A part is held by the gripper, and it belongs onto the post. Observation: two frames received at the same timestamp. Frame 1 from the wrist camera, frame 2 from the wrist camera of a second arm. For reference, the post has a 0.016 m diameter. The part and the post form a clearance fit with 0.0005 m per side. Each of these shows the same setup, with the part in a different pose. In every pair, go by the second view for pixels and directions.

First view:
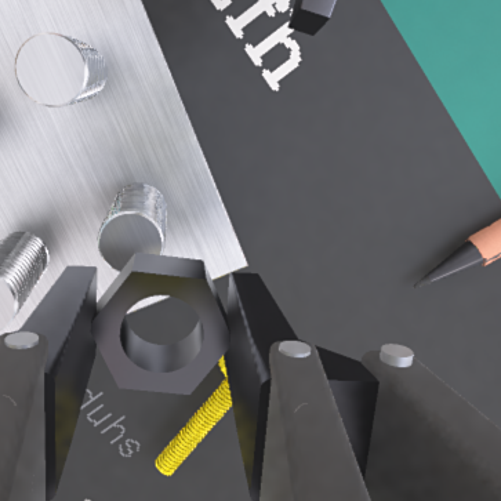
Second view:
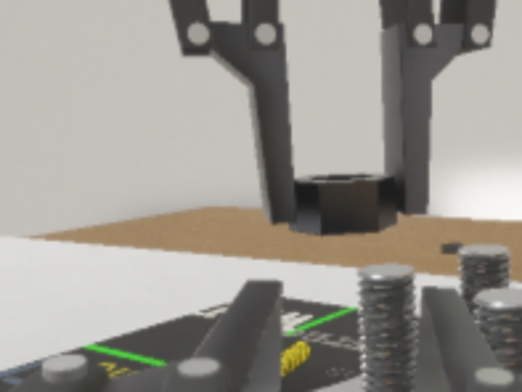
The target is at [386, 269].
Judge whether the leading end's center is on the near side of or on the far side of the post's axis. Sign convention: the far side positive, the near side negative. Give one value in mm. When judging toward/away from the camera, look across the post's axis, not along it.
10.2
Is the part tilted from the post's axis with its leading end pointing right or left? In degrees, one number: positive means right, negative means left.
0

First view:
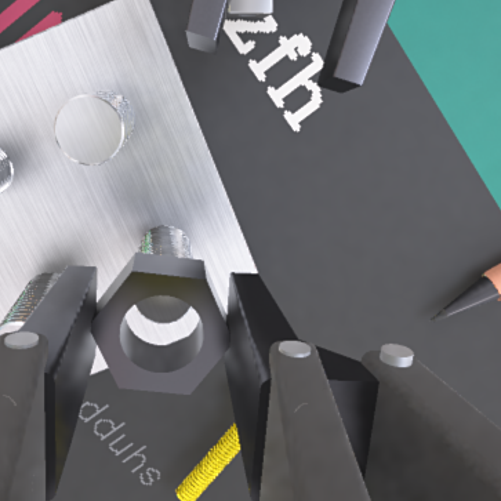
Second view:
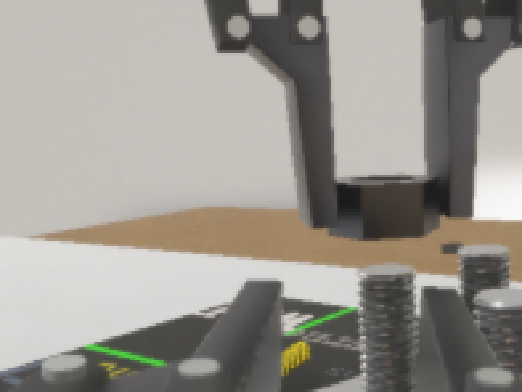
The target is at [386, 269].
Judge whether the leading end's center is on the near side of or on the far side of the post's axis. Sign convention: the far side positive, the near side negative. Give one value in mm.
0.0
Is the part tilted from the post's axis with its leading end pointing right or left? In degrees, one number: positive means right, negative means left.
0

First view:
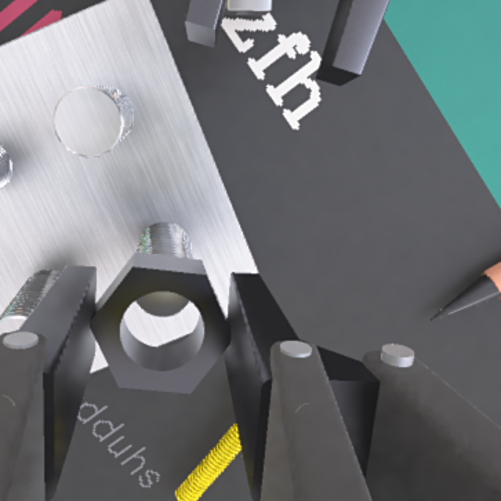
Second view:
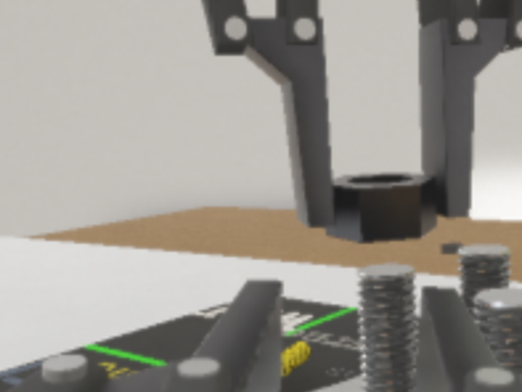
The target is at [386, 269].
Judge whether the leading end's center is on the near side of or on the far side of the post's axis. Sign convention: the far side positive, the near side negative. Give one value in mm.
2.1
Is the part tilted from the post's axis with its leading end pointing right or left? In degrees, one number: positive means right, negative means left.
1
